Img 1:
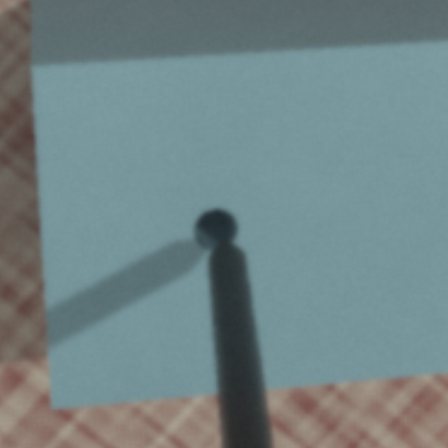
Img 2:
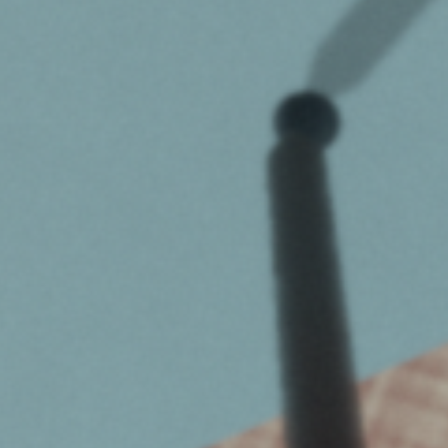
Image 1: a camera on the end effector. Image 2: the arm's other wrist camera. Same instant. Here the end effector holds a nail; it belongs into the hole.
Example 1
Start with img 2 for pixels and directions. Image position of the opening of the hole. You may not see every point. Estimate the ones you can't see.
(306,122)

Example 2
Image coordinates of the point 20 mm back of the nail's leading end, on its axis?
(307,277)

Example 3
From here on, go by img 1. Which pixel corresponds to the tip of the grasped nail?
(224,240)

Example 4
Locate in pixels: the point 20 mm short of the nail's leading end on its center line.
(235,337)

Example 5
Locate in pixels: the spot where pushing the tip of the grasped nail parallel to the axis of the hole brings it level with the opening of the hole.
(222,234)

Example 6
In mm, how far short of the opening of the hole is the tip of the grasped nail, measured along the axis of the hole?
2 mm

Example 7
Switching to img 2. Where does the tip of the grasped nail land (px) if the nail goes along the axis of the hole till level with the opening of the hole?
(294,120)

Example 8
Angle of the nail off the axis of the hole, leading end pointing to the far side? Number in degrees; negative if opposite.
3

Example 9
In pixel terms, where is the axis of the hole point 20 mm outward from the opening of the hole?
(293,283)

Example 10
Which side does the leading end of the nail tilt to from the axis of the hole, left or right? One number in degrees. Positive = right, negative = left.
-4

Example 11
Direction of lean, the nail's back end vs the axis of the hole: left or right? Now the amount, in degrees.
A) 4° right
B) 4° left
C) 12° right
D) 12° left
A

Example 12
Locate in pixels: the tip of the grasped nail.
(293,132)

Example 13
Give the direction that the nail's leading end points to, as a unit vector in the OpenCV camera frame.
[-0.06, -0.20, 0.98]

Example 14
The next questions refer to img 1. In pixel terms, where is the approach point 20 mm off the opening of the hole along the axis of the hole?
(247,319)

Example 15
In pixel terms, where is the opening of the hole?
(215,229)
